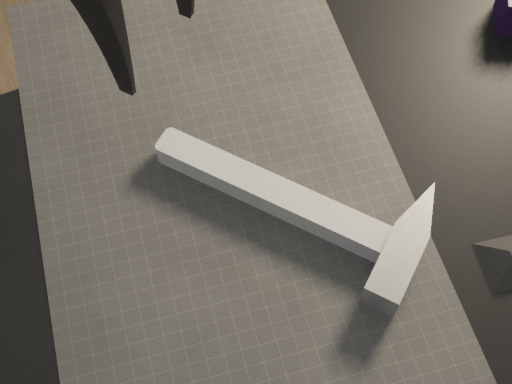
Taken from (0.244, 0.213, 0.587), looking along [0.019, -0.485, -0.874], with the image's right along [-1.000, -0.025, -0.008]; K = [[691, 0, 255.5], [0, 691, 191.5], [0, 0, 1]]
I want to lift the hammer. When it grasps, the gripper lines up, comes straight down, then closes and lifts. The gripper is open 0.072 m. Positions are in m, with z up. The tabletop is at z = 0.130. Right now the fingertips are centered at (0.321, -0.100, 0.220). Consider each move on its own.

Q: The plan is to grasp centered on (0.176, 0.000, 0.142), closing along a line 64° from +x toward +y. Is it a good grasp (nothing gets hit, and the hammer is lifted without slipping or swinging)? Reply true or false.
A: true

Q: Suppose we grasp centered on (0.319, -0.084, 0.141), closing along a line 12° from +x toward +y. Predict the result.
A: It slips out as the fingers close.

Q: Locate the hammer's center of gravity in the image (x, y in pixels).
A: (385, 248)

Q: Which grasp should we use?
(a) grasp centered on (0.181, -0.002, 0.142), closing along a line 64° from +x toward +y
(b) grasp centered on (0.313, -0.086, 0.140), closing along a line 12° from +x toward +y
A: (a)

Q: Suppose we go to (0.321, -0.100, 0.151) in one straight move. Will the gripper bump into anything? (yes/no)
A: no
